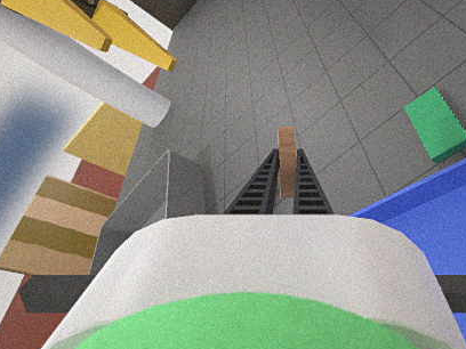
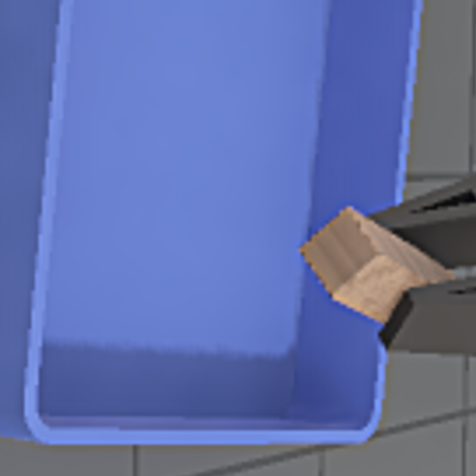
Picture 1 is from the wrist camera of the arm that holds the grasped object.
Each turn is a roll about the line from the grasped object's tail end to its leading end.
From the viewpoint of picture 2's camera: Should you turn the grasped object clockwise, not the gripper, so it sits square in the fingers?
Yes
